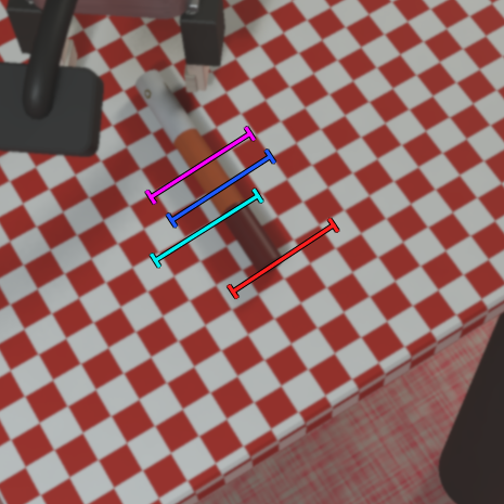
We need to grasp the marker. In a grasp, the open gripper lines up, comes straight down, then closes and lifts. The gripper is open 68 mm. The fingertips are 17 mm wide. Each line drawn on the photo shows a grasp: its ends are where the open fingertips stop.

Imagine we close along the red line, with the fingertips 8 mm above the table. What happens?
It's held firmly, and lifts cleanly.
